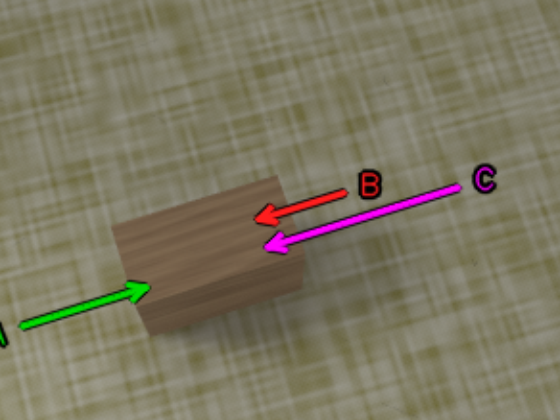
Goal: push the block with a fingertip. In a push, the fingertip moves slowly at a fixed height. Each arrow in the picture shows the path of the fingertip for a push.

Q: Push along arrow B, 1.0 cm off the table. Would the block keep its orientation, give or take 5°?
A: No
